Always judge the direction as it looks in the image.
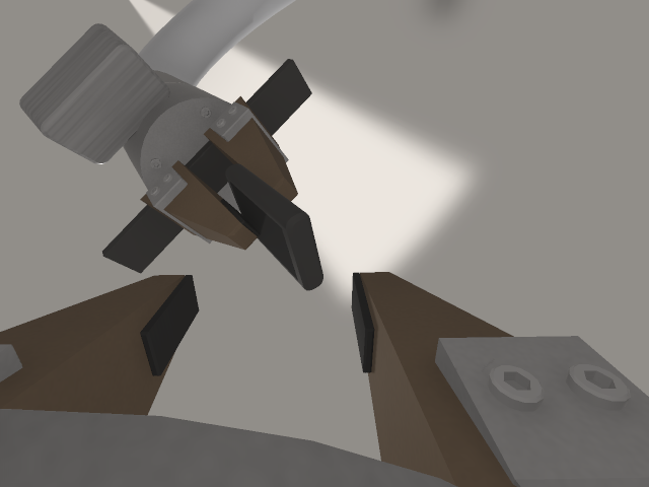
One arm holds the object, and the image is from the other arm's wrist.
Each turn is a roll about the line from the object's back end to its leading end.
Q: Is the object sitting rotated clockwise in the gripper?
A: yes

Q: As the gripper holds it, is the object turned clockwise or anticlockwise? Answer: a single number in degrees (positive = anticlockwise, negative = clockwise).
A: -23.7

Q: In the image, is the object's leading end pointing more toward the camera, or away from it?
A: toward
